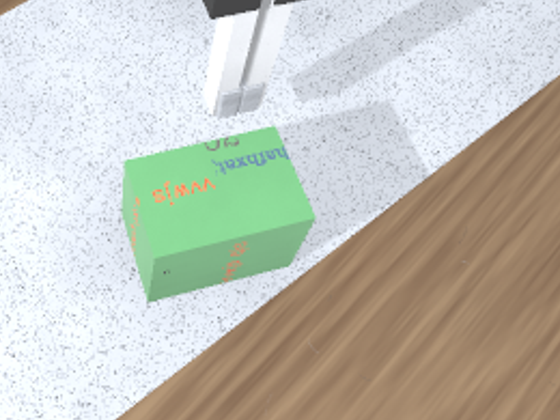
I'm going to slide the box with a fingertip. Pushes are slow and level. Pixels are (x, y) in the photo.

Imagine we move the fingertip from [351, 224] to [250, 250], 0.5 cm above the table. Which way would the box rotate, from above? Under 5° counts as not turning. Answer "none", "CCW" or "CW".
CW
